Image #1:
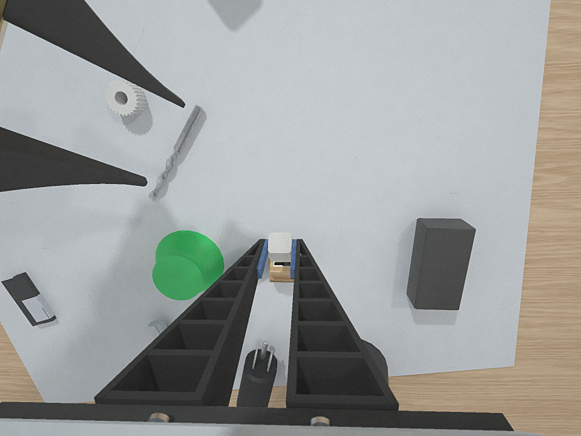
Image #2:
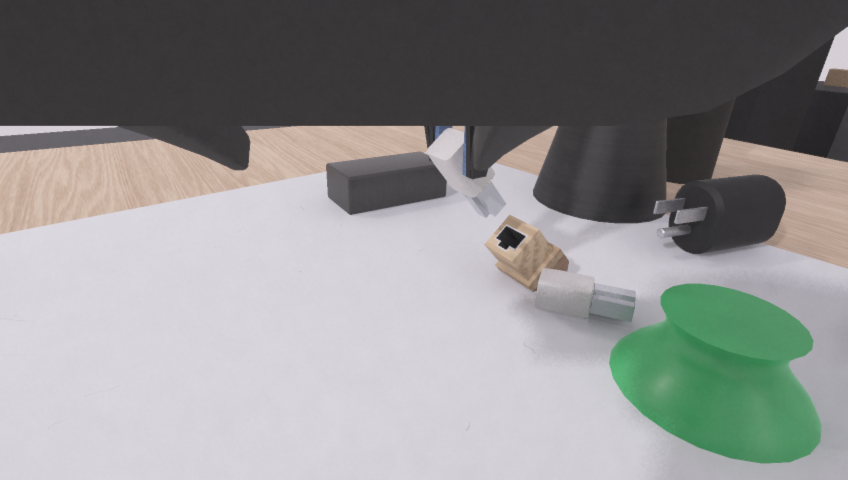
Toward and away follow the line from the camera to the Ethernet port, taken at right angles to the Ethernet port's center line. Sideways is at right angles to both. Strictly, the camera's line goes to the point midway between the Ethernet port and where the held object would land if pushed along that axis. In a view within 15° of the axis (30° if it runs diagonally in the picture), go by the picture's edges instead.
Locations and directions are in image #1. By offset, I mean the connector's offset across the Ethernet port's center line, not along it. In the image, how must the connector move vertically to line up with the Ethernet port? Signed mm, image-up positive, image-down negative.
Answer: +2.3 mm
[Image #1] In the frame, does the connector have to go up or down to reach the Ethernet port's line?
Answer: It has to go up in the frame.
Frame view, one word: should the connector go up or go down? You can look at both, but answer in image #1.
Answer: up
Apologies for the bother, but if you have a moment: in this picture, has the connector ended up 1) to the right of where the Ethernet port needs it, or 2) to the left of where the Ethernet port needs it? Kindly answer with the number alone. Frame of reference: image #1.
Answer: 1
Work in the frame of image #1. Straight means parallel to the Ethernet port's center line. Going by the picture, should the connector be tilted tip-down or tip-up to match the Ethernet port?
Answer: tip-down
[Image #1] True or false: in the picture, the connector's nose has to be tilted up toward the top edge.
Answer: False
